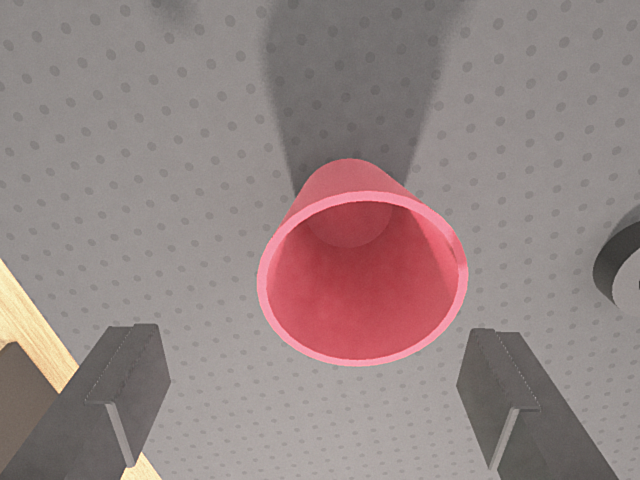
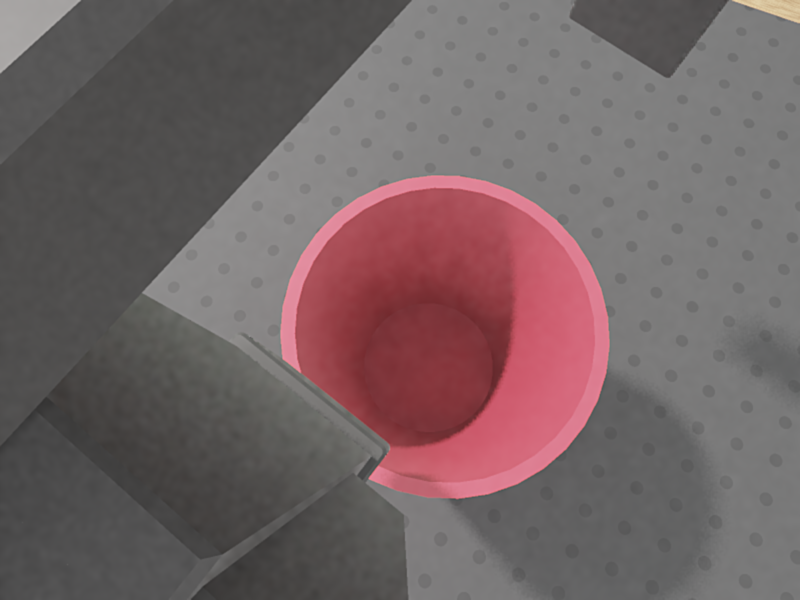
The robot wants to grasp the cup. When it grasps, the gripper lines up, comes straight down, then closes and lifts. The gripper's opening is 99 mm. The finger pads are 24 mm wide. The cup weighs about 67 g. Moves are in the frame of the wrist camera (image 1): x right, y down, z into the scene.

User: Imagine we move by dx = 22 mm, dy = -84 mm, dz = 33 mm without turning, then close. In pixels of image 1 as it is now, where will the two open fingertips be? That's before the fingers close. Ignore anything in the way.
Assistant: [249, 130] and [485, 135]

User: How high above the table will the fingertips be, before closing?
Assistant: 48 mm

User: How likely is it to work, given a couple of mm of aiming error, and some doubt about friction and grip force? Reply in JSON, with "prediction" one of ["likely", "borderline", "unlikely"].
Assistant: {"prediction": "unlikely"}

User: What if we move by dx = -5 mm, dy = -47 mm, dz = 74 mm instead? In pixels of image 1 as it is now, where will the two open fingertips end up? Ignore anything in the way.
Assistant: [212, 222] and [400, 225]

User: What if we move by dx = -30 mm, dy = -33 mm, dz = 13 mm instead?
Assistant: [98, 253] and [369, 257]

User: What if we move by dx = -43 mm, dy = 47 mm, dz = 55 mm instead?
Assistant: [120, 418] and [328, 420]

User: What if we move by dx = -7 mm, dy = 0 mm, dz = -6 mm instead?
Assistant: [136, 360] and [449, 364]
